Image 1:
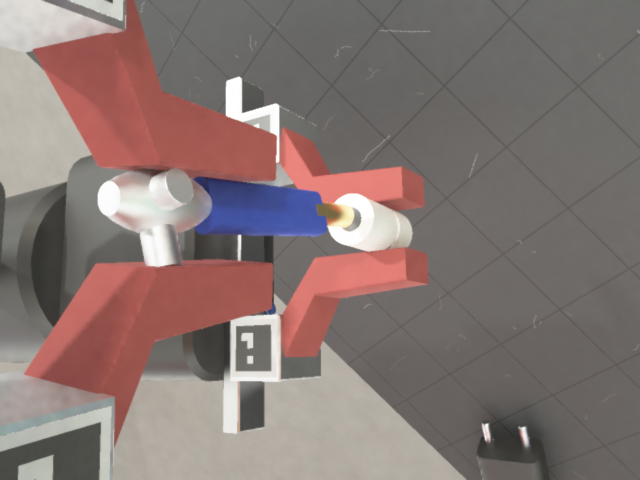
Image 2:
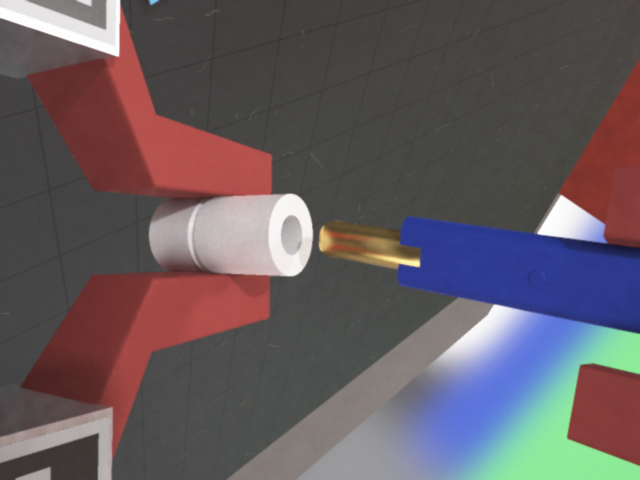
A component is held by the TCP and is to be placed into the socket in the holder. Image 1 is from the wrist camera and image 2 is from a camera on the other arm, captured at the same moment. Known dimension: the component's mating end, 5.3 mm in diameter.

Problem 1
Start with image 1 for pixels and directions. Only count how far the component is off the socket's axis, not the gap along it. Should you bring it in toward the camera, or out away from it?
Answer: Out away from it
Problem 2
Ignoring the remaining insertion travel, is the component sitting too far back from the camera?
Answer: No.
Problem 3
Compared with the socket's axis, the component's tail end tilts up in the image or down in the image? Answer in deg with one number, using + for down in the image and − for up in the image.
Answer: +8.1
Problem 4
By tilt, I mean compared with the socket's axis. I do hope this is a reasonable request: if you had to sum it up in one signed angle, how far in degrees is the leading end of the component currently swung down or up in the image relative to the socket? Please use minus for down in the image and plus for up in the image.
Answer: +8.1°
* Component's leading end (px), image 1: [344, 215]
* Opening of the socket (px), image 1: [350, 219]
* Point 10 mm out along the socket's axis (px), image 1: [328, 211]
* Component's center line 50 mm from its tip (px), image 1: [186, 204]
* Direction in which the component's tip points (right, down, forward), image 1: [0.54, 0.01, 0.84]
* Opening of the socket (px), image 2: [291, 235]
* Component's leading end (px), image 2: [327, 237]
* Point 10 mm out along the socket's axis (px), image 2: [352, 235]
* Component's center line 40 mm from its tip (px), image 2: [632, 289]
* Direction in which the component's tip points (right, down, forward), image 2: [-0.84, -0.14, 0.52]
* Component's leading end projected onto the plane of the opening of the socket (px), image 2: [296, 237]
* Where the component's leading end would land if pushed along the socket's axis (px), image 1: [355, 219]
